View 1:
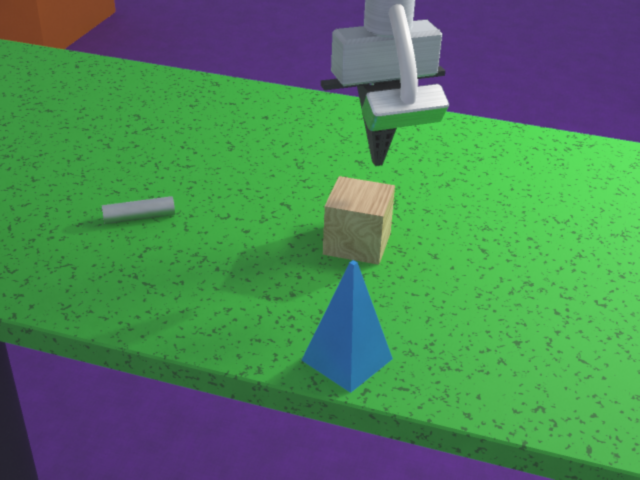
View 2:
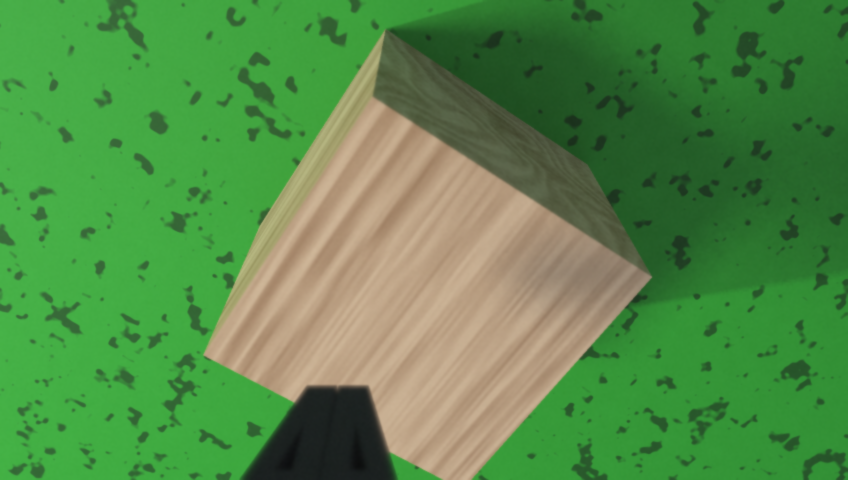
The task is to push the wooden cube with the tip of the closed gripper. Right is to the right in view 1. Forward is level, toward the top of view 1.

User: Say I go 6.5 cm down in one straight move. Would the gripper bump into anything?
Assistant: Yes
